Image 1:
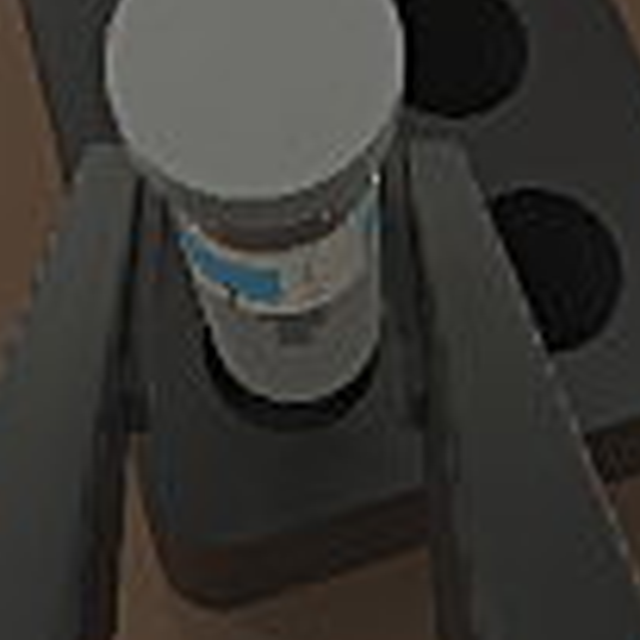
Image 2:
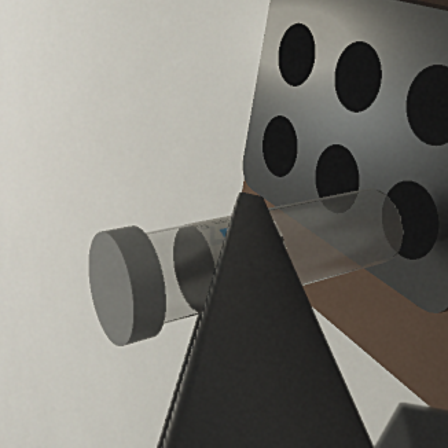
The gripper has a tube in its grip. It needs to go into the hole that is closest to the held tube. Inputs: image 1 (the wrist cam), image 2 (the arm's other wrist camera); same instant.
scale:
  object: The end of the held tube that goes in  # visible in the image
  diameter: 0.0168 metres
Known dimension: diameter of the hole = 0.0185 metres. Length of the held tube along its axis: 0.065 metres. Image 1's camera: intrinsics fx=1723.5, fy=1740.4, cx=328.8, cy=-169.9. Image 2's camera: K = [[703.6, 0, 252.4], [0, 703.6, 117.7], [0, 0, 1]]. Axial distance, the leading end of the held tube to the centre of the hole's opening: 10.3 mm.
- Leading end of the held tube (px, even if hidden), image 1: [296, 316]
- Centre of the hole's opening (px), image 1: [291, 343]
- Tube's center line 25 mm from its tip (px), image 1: [283, 238]
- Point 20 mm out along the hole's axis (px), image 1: [299, 272]
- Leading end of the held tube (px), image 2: [378, 224]
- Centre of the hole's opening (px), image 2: [408, 219]
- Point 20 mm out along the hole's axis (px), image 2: [343, 225]
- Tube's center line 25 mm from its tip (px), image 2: [290, 245]
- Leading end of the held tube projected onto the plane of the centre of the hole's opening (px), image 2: [411, 221]
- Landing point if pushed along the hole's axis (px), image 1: [292, 351]
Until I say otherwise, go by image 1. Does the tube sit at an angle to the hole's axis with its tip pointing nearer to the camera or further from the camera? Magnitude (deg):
4.7° further
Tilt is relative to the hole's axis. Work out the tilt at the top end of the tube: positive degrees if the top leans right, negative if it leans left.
-4.3°
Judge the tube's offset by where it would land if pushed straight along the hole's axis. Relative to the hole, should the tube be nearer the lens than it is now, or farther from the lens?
Farther
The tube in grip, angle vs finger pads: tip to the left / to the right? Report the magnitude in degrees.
3.1° right
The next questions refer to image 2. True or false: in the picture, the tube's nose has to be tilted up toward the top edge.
False
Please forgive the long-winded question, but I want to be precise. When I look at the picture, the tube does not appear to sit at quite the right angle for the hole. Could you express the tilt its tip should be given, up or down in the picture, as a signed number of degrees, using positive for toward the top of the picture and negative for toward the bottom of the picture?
-6.3°
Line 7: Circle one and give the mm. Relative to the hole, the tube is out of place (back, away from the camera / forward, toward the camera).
Forward, toward the camera, 0.7 mm
